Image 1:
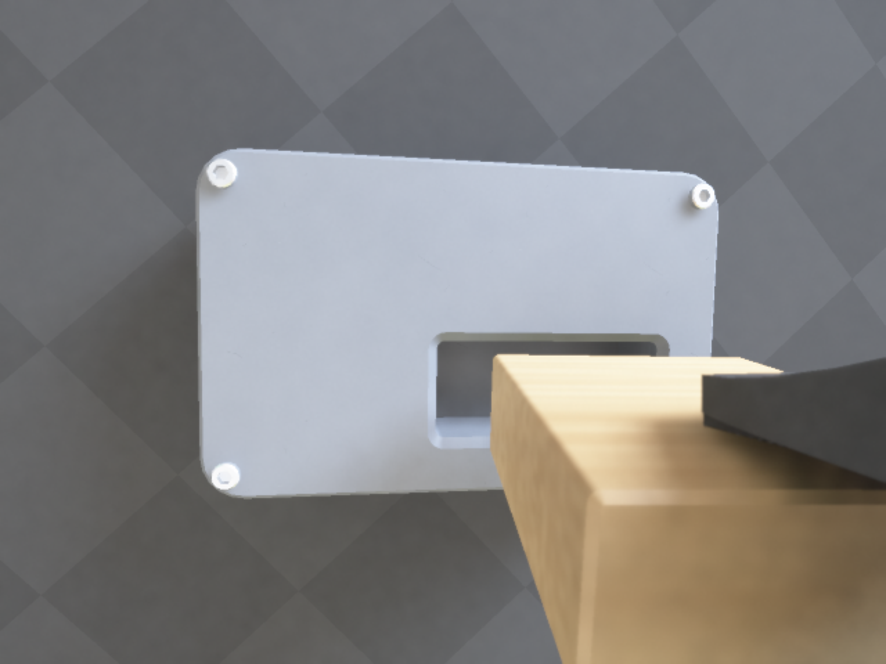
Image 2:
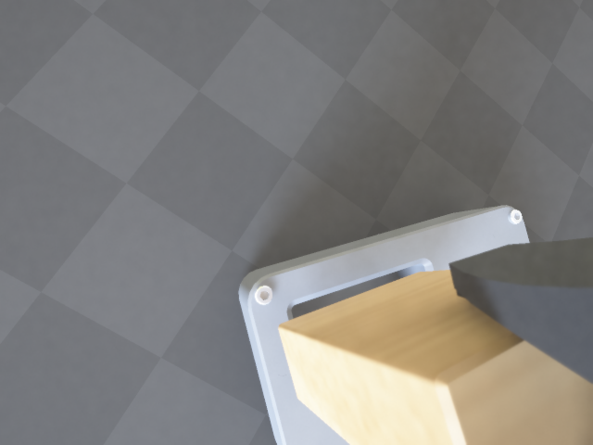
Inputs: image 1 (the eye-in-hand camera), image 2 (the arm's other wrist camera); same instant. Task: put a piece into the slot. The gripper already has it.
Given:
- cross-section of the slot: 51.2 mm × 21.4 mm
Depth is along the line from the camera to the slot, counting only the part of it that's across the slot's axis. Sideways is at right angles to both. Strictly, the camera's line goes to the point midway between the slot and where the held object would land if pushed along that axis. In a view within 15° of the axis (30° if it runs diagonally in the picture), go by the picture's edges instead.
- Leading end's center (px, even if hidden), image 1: [614, 404]
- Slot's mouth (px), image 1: [552, 390]
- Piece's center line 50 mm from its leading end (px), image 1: [799, 547]
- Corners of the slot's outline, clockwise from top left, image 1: [438, 341], [661, 342], [657, 435], [436, 440]
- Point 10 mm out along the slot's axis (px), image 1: [569, 399]
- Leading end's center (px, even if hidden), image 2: [364, 329]
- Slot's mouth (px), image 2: [371, 314]
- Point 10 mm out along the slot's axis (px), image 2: [388, 320]
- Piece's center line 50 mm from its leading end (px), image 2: [538, 364]
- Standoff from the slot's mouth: 11.8 mm
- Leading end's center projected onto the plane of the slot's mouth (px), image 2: [347, 320]
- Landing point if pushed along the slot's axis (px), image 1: [589, 393]

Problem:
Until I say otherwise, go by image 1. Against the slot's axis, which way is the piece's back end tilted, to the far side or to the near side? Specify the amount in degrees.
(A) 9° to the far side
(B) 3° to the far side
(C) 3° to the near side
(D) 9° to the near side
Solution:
C

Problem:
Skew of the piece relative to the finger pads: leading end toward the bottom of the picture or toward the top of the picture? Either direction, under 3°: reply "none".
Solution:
Up

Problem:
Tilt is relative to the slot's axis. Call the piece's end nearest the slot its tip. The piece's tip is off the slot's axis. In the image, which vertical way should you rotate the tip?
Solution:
Down

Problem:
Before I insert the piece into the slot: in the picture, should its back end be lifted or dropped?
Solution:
Lifted

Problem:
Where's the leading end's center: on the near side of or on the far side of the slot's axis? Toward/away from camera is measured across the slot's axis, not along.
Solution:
Far side
